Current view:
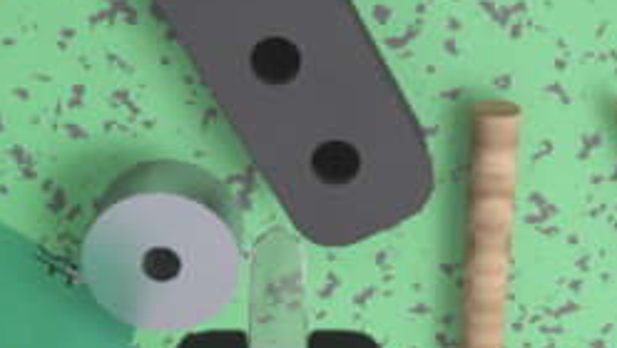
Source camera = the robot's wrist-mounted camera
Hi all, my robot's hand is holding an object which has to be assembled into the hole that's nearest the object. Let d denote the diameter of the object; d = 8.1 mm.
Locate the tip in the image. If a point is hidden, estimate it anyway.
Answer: (277, 230)

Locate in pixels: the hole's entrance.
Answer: (275, 61)

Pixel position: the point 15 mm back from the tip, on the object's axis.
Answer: (277, 283)

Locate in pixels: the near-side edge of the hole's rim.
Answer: (276, 36)

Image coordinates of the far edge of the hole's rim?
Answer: (273, 85)

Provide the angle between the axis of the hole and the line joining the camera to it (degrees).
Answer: 20°

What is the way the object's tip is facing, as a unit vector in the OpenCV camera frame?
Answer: [0.00, -0.43, 0.90]

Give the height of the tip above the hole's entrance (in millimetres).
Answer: 66.5 mm

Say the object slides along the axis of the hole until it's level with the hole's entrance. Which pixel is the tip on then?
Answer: (285, 77)

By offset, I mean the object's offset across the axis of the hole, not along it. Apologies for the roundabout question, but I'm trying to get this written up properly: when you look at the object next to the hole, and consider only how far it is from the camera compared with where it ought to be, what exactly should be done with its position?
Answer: Move it closer to the camera

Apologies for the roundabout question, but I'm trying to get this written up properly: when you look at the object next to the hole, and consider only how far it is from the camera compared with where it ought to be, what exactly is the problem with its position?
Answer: It's too far from the camera

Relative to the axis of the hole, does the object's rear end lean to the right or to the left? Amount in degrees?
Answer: right, 2°

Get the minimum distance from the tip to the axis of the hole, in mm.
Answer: 4.0 mm
